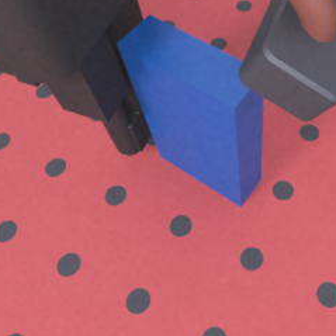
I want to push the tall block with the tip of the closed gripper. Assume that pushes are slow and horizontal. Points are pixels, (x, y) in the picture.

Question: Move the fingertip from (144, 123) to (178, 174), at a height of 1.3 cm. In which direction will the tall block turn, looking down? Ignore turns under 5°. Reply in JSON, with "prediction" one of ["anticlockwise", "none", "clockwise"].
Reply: {"prediction": "anticlockwise"}
